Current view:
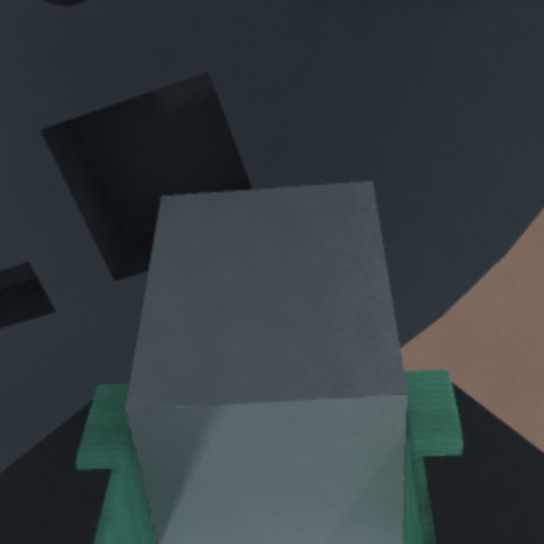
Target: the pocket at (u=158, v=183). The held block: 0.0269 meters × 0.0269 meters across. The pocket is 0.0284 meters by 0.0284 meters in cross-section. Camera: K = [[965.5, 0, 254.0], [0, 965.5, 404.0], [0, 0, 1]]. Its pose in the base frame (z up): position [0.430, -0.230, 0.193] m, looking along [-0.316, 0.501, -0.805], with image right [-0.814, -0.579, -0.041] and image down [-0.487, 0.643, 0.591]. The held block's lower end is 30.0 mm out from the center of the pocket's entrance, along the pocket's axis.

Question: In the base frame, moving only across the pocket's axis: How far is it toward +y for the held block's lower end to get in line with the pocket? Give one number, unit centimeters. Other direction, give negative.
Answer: 1.1

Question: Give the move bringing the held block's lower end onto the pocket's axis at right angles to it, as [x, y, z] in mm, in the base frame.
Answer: [15.9, 11.2, 0.0]

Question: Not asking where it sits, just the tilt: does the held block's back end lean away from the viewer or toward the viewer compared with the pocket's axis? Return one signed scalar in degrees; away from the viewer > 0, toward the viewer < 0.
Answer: 5

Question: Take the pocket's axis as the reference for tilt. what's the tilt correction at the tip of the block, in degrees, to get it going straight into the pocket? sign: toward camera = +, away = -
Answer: -5°

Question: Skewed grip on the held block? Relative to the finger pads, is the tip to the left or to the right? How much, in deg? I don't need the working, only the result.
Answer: 1 deg left

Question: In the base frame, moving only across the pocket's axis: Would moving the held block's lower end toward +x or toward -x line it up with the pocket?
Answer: +x

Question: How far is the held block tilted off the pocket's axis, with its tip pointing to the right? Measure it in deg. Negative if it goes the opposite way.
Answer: -3

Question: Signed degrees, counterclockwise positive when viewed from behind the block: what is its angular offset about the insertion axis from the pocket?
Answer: -15

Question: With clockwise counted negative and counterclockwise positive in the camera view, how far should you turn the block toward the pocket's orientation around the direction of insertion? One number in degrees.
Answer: +15°

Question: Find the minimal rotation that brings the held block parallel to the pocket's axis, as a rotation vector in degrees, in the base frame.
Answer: [3, 4, 0]

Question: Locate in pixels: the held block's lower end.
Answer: (273,276)

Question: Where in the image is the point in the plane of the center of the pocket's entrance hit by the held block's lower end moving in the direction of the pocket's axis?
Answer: (278,186)

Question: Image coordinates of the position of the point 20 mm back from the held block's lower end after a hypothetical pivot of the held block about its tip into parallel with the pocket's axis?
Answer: (269,357)
